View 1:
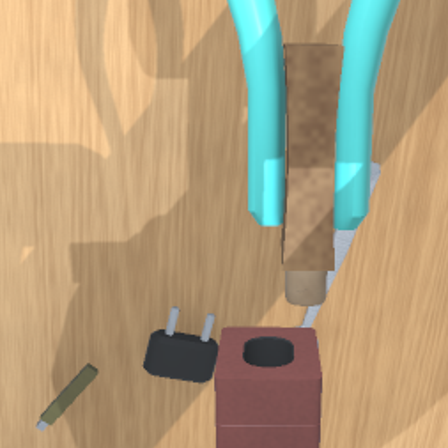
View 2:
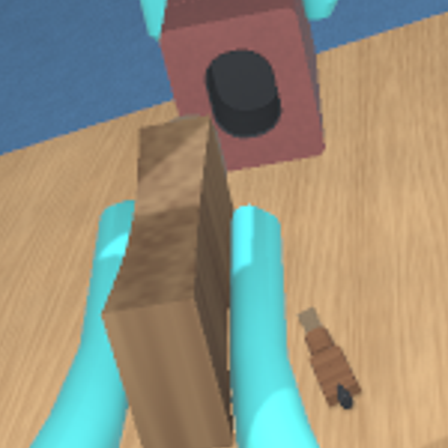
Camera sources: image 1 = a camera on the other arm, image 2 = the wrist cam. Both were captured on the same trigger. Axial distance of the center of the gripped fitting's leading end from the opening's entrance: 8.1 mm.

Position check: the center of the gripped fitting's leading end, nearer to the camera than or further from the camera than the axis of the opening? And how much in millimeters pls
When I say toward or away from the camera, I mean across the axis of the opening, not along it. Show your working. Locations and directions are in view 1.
View 1: tip at (305, 295), opening at (268, 351)
View 2: tip at (194, 152), opening at (243, 94)
Let g be the gap along the axis, d the offset away from view 1's camera, and s the offset to the right in view 1
s ≈ 5.1 mm
In view 1 it looks 7.9 mm out along the axis: 0.9 g + 0.43 d - 0.01 s = 7.9
In view 2 it looks 5.8 mm out along the axis: 0.45 g + 0.87 d + 0.19 s = 5.8
Solving: g = 8.2 mm, d = 1.3 mm
Final answer: Further, 1.3 mm
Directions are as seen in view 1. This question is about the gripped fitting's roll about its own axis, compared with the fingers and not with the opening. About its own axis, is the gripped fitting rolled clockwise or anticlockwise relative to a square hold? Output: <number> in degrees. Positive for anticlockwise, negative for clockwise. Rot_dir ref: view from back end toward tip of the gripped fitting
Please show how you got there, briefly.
Across its tip, its midline runs from (286, 295) to (324, 295)
Square in the fingers, that would run from (286, 293) to (323, 297)
So it's rolled about 16° anticlockwise
Final answer: 16
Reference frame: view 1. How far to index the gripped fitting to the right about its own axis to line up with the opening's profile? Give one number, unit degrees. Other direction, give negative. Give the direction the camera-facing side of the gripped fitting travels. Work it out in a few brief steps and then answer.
Across its tip, its midline runs from (286, 295) to (324, 295)
Matched to the opening, that would run from (286, 295) to (324, 295)
So it's rolled about 0°
Final answer: 0
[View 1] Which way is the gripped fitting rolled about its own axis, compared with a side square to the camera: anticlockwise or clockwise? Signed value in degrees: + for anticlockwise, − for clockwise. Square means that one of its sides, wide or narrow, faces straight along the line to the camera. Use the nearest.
3
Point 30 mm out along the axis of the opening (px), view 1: (269, 139)
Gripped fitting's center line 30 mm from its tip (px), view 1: (311, 73)
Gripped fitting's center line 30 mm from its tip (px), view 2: (172, 351)
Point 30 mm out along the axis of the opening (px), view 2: (238, 263)
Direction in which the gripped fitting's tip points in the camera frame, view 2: [0.03, -0.36, 0.93]
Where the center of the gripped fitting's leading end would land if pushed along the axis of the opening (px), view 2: (198, 113)
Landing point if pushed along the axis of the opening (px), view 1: (303, 347)
